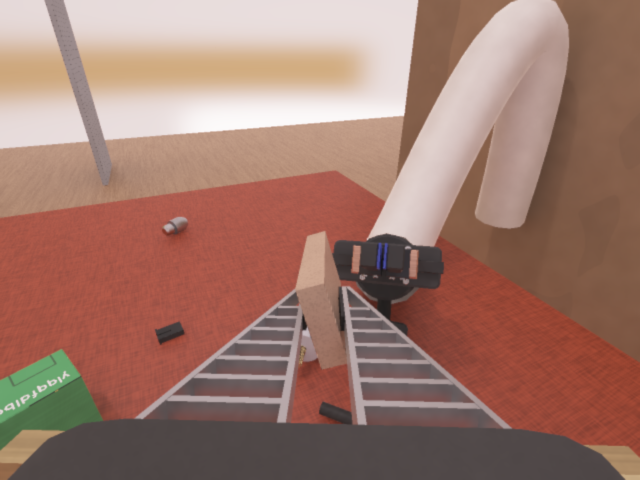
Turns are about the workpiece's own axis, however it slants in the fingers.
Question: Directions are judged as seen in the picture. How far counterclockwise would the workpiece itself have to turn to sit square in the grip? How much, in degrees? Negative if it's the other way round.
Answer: -17.1
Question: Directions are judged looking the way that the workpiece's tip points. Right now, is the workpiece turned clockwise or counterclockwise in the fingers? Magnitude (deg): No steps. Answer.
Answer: 17.1° counterclockwise
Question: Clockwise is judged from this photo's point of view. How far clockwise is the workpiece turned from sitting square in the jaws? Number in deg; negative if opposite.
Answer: -17.1
